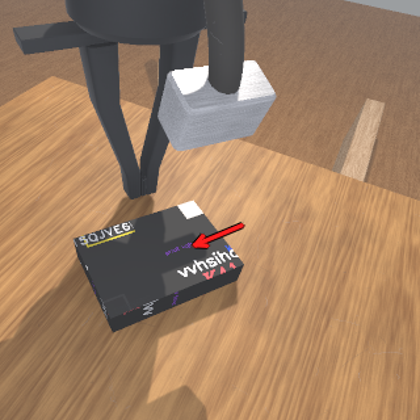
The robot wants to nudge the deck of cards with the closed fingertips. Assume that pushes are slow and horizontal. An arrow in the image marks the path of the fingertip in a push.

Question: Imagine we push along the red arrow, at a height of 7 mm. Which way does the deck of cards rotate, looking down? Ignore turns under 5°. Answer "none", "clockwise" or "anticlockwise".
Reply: none
